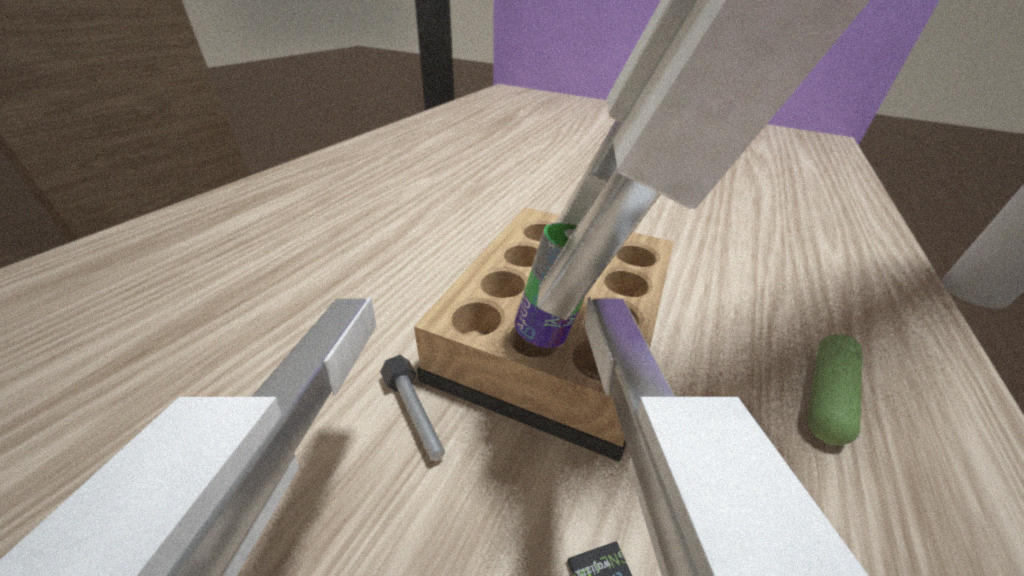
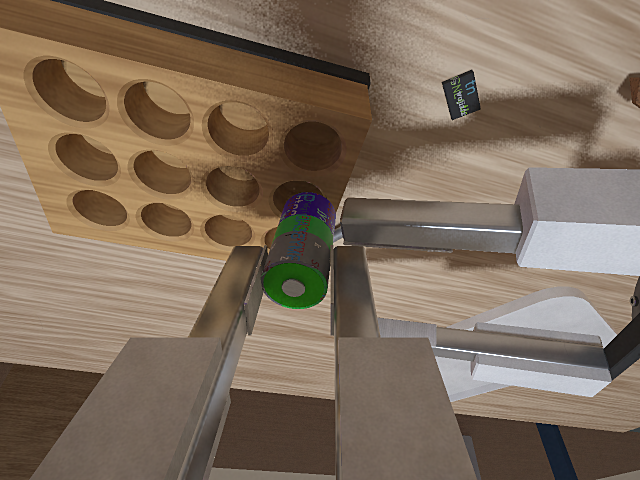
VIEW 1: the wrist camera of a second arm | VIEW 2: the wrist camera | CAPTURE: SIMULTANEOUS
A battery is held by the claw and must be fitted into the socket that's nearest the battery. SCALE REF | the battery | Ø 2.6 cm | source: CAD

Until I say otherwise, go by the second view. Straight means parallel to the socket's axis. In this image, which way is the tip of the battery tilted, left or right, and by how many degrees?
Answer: Right, 5 degrees
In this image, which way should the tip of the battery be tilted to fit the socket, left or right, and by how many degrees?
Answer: Left, 5 degrees
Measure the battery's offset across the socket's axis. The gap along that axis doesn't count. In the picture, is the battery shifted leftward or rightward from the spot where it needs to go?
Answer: It's shifted rightward.
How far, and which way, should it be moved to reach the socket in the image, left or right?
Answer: 6 mm left
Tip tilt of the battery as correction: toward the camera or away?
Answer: As correction, the tip should be tilted 11° toward the camera.
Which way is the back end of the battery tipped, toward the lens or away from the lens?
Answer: Toward the lens
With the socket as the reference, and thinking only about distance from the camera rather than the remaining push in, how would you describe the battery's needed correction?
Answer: Further from the camera
